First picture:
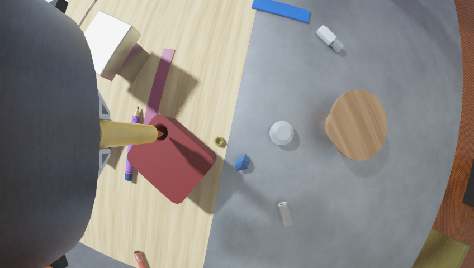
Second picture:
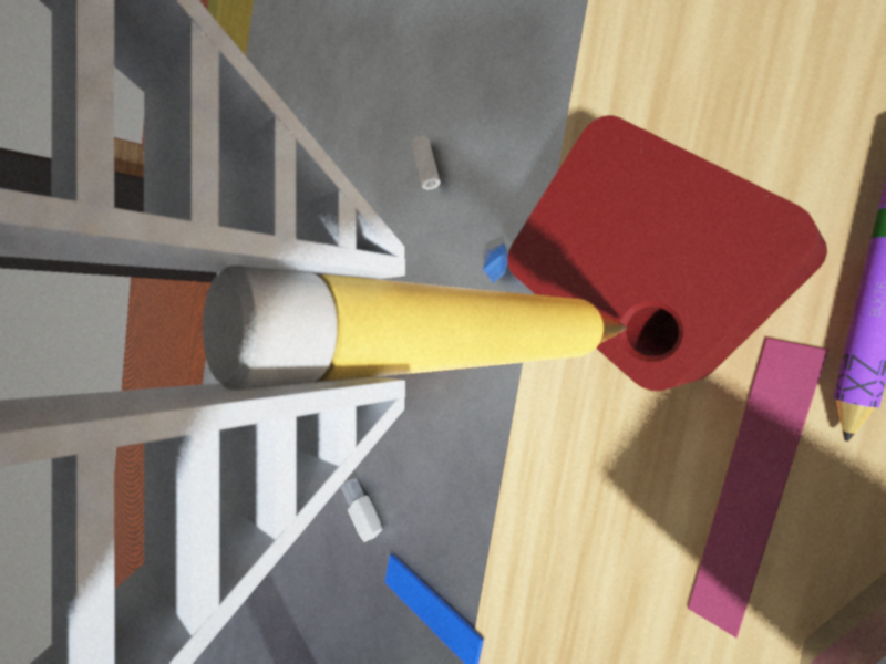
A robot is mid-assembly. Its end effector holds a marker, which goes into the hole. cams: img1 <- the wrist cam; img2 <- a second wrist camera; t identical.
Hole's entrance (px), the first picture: (160, 132)
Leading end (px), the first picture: (162, 134)
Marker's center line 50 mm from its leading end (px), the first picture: (140, 134)
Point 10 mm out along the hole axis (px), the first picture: (156, 132)
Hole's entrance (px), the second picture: (649, 331)
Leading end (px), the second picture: (624, 327)
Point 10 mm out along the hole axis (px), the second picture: (637, 331)
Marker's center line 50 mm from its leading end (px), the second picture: (537, 327)
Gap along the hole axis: 6 mm
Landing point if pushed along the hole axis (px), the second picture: (632, 327)
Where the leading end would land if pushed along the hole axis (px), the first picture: (165, 134)
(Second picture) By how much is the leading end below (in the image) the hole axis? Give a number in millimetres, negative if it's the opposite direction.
-1
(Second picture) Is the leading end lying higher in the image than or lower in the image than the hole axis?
Higher
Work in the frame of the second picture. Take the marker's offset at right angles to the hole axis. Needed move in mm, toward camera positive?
5 mm
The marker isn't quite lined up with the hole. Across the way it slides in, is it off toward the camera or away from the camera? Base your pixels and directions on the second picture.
away
